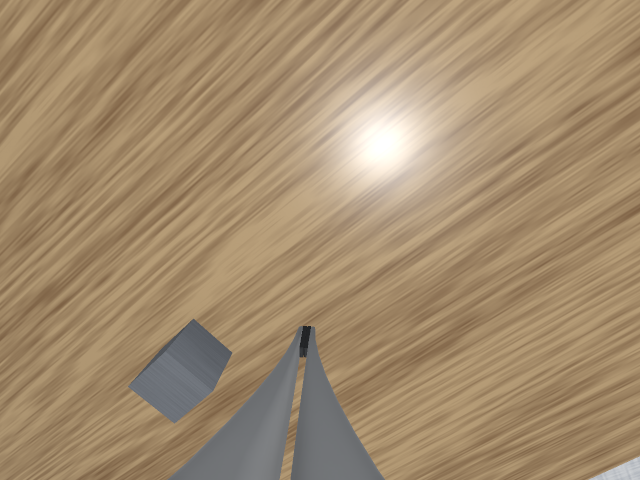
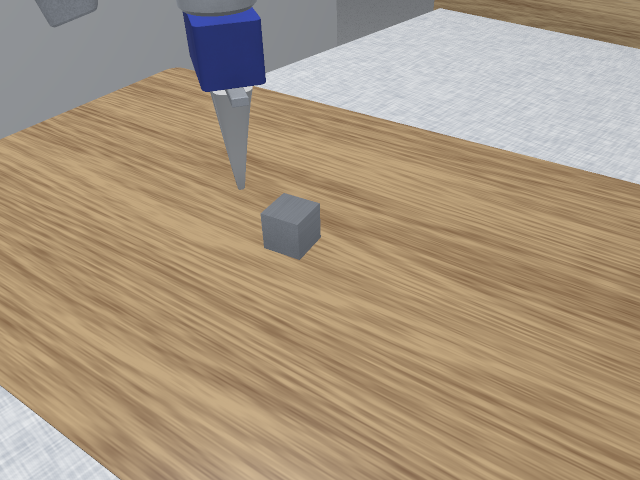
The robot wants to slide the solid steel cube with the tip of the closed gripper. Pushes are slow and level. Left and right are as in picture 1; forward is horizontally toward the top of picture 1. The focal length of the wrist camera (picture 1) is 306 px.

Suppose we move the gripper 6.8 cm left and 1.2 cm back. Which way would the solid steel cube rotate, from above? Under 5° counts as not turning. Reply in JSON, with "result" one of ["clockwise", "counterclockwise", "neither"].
{"result": "counterclockwise"}
